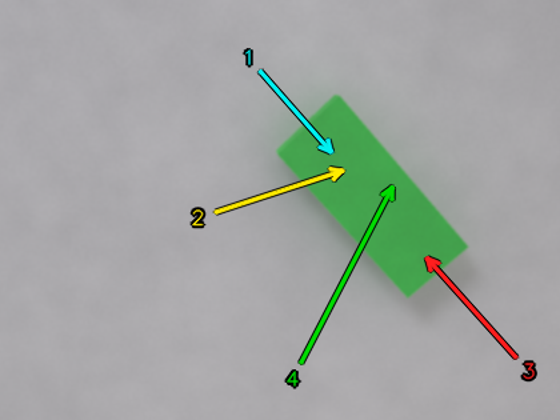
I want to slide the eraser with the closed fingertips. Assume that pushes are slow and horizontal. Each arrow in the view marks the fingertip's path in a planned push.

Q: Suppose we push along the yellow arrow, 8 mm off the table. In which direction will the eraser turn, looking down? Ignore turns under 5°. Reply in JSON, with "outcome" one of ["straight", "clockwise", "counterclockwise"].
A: {"outcome": "clockwise"}
